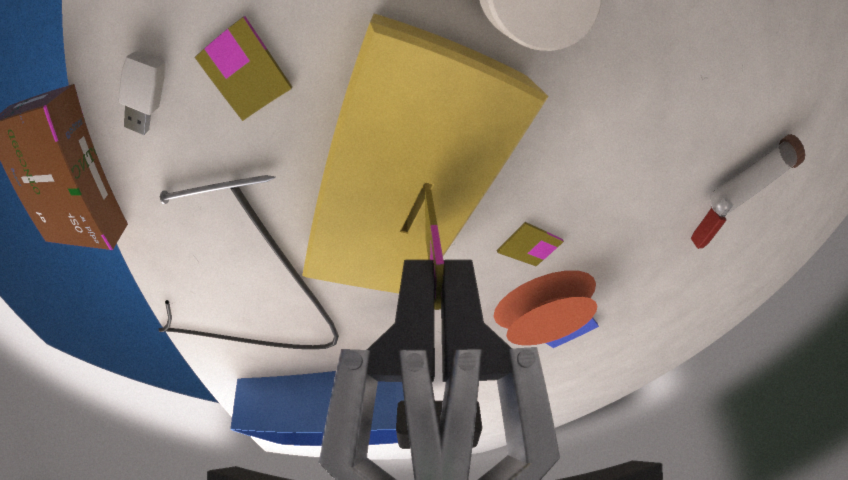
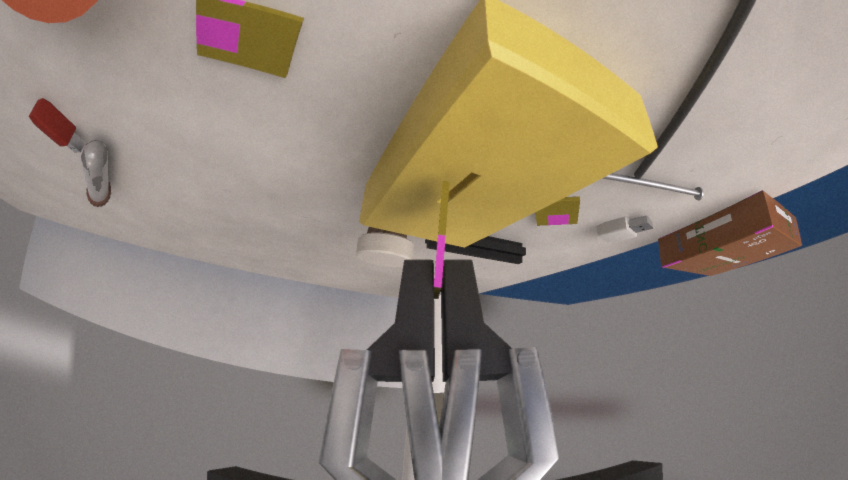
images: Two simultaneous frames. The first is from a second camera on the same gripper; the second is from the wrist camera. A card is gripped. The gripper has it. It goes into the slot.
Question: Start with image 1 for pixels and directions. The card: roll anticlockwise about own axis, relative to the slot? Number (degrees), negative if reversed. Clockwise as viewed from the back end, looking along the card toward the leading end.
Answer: 23
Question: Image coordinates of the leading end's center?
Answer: [428, 215]
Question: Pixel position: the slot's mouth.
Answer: [415, 209]
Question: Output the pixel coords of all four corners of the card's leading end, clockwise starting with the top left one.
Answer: [424, 189], [431, 188], [430, 238], [425, 238]
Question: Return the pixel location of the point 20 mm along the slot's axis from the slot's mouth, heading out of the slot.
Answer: [420, 250]
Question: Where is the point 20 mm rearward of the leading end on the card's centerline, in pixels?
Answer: [434, 258]
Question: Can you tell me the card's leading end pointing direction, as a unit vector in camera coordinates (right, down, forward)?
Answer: [-0.09, -0.73, 0.68]
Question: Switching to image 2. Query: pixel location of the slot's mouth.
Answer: [457, 189]
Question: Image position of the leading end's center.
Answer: [444, 198]
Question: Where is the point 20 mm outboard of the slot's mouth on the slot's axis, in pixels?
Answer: [453, 246]
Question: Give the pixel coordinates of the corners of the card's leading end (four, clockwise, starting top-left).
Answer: [442, 180], [449, 181], [445, 212], [439, 211]
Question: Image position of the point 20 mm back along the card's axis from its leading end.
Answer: [439, 255]
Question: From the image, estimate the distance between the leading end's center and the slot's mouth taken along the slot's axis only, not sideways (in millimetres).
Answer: 3.5
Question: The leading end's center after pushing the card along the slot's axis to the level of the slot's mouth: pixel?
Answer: [444, 188]
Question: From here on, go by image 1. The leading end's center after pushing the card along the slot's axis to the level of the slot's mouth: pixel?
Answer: [427, 209]
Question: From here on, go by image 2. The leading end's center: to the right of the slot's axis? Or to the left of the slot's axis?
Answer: left
